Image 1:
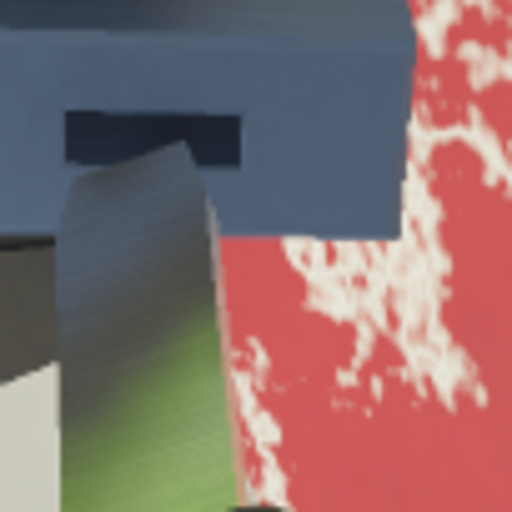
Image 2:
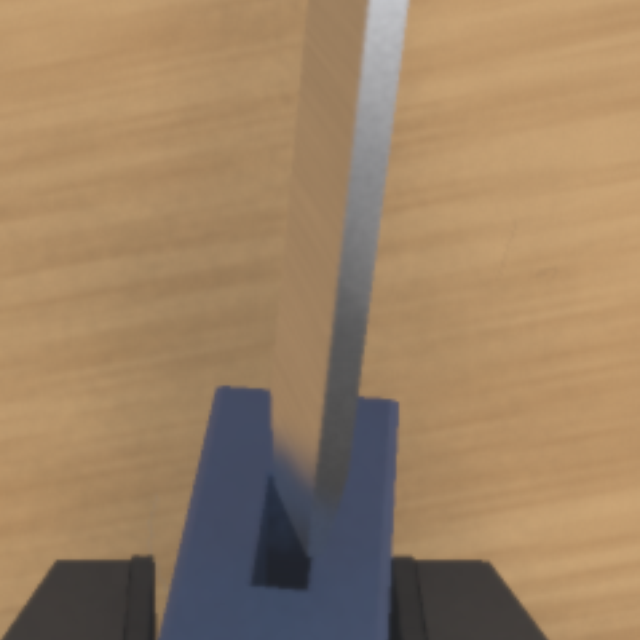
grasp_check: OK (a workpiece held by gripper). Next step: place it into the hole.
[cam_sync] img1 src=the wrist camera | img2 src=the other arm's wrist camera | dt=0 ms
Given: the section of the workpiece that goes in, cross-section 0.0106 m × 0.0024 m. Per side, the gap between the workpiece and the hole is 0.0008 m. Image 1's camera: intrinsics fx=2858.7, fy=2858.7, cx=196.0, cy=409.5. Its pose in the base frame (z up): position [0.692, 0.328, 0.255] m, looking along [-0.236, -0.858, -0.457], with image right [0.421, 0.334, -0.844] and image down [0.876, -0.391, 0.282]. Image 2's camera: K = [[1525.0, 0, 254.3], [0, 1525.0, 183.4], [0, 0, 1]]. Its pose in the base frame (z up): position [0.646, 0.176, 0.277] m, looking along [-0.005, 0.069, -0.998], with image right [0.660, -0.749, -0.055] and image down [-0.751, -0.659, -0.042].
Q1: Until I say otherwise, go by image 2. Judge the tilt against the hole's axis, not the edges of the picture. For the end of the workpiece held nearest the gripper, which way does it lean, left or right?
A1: right

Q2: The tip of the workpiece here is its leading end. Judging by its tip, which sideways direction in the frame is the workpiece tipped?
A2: Left

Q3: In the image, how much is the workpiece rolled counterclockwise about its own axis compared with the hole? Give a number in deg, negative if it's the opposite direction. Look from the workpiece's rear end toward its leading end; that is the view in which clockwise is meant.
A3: 22

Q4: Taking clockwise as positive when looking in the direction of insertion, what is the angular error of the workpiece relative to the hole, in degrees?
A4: -22°
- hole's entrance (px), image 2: [287, 527]
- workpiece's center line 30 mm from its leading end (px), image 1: [148, 416]
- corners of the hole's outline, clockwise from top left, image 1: [64, 112], [243, 116], [240, 169], [63, 165]
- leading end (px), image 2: [298, 519]
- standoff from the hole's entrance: 2.2 mm

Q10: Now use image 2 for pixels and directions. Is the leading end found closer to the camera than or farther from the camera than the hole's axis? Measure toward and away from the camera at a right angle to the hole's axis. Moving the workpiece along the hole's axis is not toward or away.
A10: closer

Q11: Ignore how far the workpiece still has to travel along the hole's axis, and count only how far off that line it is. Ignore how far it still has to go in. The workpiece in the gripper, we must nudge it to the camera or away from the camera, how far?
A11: Away from the camera, 1.5 mm.
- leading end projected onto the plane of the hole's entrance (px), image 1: [131, 152]
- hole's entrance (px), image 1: [153, 141]
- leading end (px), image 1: [131, 166]
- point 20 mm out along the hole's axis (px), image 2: [294, 302]
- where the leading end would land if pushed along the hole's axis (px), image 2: [297, 542]

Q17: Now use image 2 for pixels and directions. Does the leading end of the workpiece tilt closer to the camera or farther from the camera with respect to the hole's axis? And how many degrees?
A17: closer, 1°

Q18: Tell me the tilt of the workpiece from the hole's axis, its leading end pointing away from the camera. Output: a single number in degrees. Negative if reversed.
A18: -1
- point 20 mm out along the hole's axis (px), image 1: [157, 281]

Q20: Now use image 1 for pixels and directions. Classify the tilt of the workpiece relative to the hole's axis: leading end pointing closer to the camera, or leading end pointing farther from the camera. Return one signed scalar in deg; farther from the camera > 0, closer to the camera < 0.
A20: -3

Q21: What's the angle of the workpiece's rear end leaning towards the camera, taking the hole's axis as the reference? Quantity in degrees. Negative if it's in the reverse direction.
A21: -3
